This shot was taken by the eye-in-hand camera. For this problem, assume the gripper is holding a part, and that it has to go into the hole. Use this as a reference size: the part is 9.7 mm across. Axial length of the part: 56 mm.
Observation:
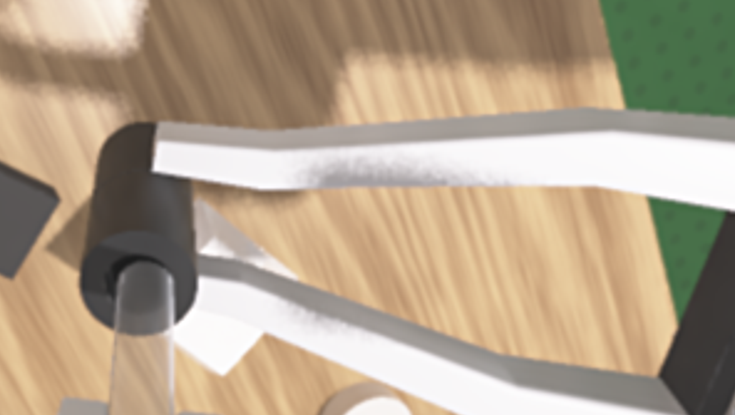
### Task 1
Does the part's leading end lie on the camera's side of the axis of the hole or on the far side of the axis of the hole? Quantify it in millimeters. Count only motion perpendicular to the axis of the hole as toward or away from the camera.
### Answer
Camera's side, 1 mm
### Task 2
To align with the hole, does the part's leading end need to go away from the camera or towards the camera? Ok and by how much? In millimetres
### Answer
Away, 1 mm
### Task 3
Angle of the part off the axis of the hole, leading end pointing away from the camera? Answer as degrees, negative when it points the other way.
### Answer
0
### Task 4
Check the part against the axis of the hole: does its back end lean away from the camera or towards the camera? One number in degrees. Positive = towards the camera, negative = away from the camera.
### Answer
0
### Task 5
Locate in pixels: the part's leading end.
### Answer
[145, 283]
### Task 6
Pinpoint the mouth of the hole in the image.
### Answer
[138, 284]
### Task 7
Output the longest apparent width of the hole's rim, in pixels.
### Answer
65 px
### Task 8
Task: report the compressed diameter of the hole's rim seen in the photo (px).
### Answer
56 px
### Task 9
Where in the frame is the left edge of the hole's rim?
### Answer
[105, 283]
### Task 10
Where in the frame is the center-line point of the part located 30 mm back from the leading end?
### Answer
[142, 381]
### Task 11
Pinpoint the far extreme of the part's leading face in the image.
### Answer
[144, 304]
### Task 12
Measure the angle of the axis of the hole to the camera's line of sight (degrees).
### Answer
30°
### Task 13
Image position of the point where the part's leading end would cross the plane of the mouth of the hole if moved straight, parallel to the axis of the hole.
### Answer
[145, 281]
